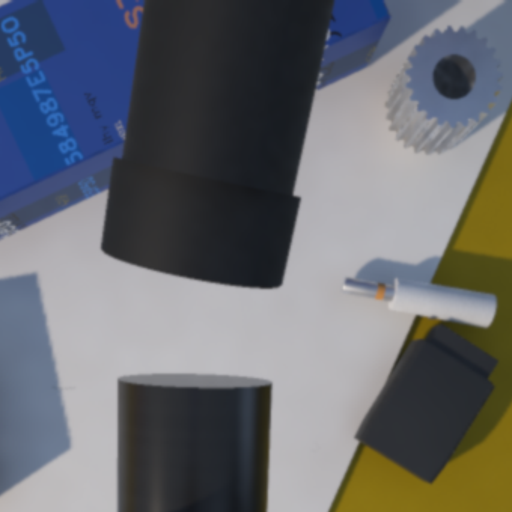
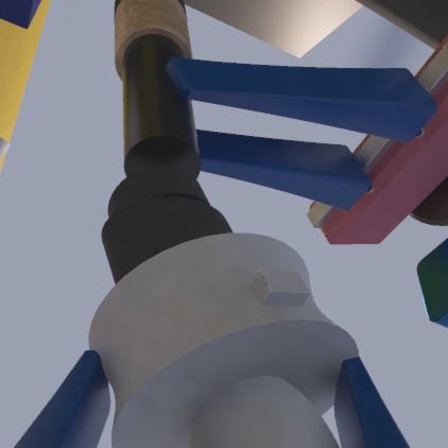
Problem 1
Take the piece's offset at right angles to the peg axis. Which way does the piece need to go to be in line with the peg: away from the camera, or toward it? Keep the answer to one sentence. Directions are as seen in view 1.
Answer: It needs to go toward the camera.

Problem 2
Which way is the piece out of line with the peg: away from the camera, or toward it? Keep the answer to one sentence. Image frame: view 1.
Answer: It is out of line away from the camera.

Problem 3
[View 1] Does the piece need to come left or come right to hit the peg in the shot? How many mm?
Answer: Right, 0.7 mm

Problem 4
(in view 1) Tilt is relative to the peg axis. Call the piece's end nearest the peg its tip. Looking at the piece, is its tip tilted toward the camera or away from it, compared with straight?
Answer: away

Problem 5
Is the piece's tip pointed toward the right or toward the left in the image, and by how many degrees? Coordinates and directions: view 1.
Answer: Toward the left, 9°

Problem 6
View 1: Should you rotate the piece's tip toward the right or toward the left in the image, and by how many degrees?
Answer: Toward the right, 9°
